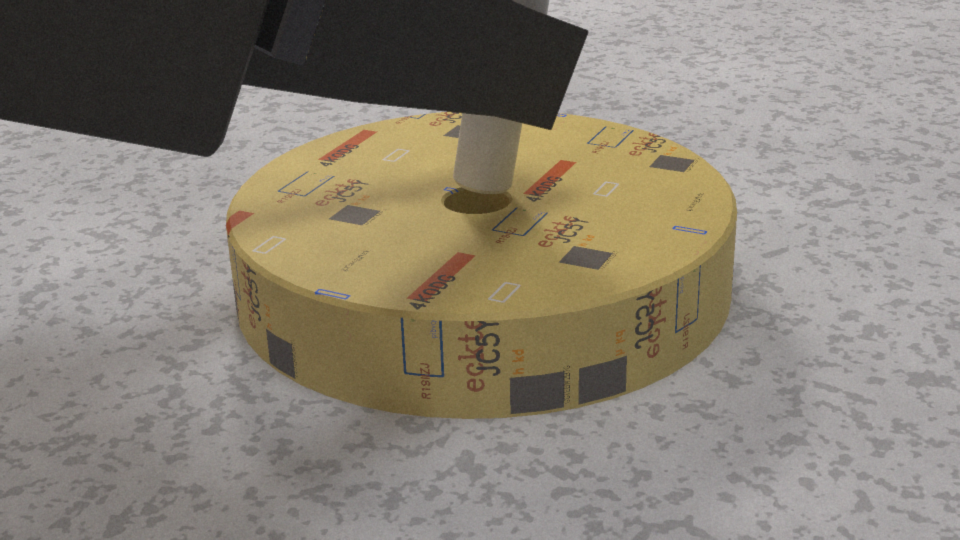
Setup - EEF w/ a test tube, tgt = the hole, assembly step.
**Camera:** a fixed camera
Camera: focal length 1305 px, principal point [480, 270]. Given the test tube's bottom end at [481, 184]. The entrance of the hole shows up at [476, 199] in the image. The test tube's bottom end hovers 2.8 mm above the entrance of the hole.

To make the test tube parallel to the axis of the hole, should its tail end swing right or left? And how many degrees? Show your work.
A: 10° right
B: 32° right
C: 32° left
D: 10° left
Tip at [481, 184]
10 mm back along its center line: [488, 142]
If it were straight, that would be at [480, 142]
The difference has a component of 7.8 px right
At about 4.47 px/mm, that's 7.8 / 4.47 = 1.7 mm
Its tail end leans asin(1.7 / 10) = 10° that way, so its tip points left
Answer: D
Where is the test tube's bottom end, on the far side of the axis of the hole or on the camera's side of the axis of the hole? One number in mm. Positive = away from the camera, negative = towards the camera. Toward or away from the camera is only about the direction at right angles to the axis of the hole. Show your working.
Tip at [481, 184], hole at [476, 199]
Gap along the axis ≈ 2.8 mm
Pushed straight in, it lands at [482, 195]
Its miss has a component of 3.8 px away from the camera
Scale that way ≈ 1.77 px/mm
Offset = 3.8 / 1.77 = 2.1 mm
Answer: 2.1
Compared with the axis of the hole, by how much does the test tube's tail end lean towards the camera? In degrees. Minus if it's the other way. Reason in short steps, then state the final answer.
If it were straight, the test tube would be seen about 67° from end-on
It's seen about 70° from end-on
Its tail end leans 70 - 67 = 3° away from the camera, so its tip points towards the camera
Answer: -3
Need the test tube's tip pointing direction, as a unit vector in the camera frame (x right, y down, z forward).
[-0.15, 0.90, 0.40]
